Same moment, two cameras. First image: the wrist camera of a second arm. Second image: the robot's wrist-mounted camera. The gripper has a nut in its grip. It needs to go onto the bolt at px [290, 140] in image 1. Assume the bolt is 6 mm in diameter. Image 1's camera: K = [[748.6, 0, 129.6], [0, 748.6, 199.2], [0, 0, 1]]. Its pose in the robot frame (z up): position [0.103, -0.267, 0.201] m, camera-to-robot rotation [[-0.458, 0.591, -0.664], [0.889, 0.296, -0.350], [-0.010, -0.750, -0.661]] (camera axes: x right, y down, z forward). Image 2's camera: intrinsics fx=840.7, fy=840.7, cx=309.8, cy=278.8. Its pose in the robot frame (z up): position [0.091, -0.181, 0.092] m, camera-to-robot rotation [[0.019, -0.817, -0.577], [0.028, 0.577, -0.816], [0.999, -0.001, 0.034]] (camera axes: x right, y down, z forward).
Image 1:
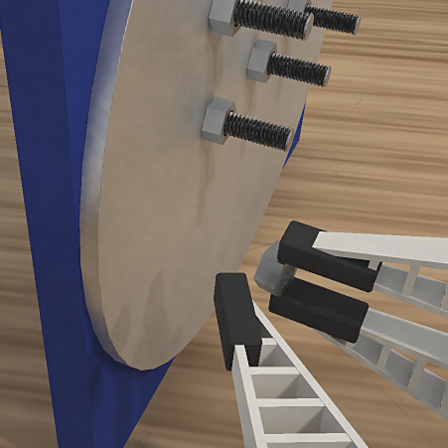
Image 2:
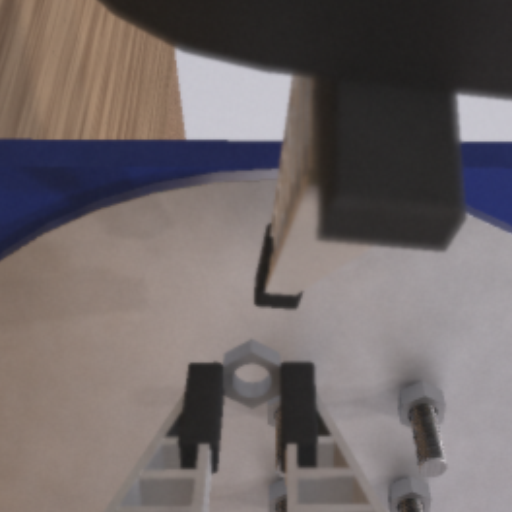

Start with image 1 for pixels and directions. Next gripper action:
Swing the nut's tail end 7.1° up in the image and 9.3° farther from the camera, pivoting on its leading end. Move the nut 27.5 mm up in the image and 21.1 mm farther from the camera. Then slide it straight on.

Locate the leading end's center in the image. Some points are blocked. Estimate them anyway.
(266, 262)

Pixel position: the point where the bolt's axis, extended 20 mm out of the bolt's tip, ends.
(375, 164)

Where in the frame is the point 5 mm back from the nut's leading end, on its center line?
(287, 273)

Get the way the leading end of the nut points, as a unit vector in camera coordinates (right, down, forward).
[-0.78, -0.40, 0.49]

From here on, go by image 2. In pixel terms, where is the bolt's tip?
(289, 469)

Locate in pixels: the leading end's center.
(252, 366)

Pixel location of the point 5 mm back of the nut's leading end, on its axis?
(251, 380)

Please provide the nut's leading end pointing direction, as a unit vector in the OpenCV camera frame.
[-0.04, -0.40, 0.92]

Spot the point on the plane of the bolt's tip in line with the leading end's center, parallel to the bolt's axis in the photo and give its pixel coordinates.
(253, 341)

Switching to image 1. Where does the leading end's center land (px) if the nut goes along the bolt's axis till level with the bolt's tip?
(236, 252)

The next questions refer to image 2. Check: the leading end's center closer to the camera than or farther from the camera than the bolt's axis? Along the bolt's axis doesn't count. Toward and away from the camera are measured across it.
Closer

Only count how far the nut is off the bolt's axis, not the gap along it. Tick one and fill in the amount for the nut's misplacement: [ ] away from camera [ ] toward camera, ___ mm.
Toward camera, 33.9 mm
